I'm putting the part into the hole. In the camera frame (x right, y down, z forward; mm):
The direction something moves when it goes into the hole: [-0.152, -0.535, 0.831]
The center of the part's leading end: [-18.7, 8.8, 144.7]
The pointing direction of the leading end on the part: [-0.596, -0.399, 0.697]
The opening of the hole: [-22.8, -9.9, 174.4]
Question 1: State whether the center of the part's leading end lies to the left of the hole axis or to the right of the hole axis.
left
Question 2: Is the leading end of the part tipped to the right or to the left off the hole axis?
left
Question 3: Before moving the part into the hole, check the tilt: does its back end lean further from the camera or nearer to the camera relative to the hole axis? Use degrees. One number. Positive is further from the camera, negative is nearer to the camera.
-3
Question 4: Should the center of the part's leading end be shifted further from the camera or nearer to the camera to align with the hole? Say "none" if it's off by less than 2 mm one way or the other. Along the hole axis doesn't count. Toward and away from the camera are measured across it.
none
